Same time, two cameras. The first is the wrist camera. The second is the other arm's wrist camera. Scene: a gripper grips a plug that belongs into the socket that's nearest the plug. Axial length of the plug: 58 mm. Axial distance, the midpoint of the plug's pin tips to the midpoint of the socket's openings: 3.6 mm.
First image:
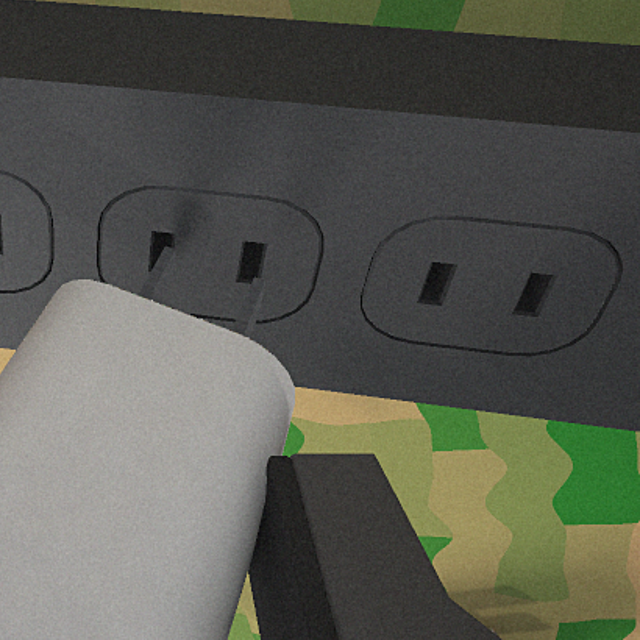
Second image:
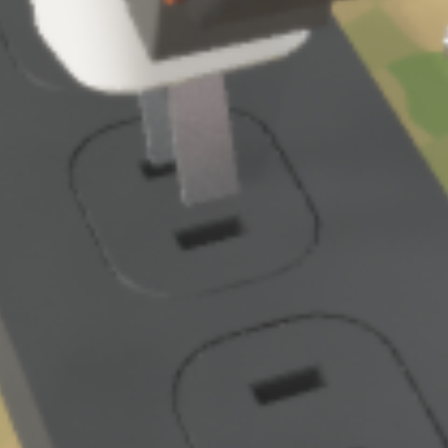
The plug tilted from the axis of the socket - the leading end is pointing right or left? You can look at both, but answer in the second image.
right
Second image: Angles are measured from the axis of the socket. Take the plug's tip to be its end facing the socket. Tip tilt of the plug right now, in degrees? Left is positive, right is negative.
-5°
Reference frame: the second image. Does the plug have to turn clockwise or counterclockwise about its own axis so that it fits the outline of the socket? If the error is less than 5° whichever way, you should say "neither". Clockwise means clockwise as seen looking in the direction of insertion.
neither
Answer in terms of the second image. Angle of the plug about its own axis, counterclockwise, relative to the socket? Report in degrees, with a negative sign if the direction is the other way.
0
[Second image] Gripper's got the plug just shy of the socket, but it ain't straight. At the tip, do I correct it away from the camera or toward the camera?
Away
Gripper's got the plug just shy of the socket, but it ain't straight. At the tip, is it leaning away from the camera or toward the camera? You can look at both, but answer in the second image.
Toward
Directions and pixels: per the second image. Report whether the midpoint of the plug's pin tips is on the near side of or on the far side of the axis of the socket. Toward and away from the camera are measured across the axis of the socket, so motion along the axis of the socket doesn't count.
near side
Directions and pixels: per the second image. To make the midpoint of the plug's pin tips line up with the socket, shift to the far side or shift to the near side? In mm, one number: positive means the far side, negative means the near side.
0.9
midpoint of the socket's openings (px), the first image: (206, 258)
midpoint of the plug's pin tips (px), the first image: (212, 277)
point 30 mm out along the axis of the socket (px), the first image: (203, 454)
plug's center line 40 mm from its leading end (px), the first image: (86, 543)
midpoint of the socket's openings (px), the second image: (192, 197)
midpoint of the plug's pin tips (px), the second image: (194, 179)
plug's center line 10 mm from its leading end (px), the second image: (182, 100)
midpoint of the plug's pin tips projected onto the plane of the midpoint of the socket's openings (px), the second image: (195, 202)
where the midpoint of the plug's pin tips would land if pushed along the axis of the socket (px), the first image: (212, 258)
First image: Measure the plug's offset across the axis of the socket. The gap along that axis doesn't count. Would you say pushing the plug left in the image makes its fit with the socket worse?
No
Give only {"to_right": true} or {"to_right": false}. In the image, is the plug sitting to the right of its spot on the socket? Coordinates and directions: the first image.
{"to_right": true}
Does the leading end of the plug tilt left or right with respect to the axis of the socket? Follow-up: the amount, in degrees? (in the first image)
right, 18°
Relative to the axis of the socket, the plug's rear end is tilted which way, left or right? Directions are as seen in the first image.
left
